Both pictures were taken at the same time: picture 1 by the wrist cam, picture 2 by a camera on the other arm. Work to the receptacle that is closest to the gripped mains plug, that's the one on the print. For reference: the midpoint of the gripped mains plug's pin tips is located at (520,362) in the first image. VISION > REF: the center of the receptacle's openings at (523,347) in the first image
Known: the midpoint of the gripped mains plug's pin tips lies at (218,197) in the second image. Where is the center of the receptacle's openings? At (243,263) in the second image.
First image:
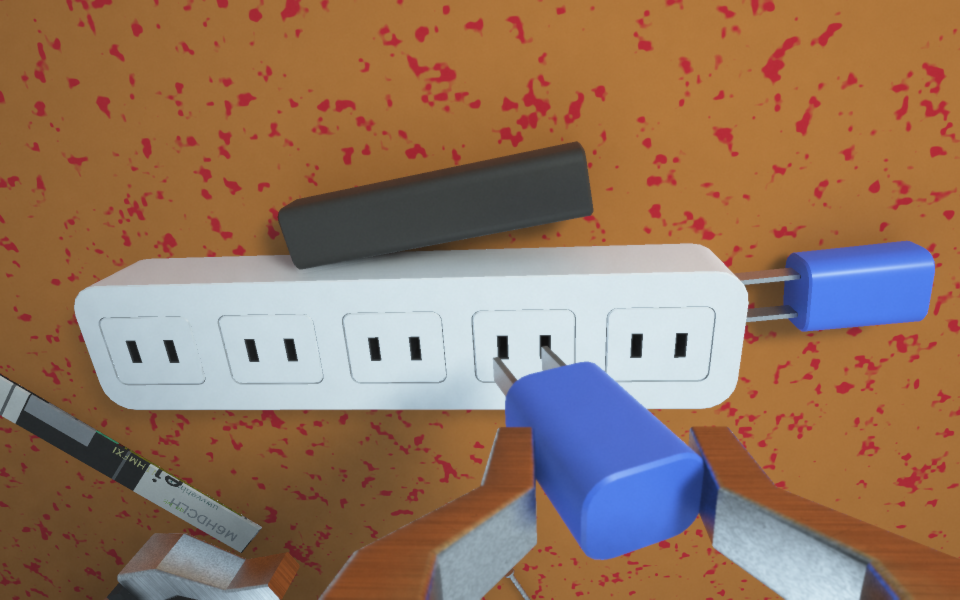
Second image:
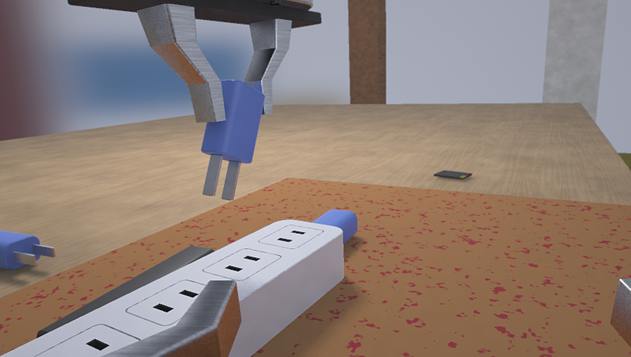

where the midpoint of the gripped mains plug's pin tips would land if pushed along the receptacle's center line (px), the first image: (521,312)
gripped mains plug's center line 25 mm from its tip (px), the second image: (229,145)

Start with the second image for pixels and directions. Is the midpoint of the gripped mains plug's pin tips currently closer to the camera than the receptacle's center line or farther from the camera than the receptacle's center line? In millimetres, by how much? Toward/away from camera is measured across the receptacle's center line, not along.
7.7 mm farther
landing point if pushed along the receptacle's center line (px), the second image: (223,259)
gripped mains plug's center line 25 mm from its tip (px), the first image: (567,417)

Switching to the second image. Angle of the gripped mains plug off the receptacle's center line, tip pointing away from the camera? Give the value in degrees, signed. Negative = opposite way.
-17

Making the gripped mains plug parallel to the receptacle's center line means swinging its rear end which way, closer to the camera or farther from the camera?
closer
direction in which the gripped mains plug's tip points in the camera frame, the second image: [-0.18, 0.98, -0.12]
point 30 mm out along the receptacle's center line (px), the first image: (523,402)
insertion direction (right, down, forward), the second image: [0.04, 0.97, 0.22]
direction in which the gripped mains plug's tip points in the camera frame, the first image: [-0.33, -0.35, 0.88]
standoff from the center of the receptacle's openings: 30.1 mm

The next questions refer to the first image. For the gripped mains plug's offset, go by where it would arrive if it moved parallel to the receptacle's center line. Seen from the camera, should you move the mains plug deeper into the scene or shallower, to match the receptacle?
Deeper
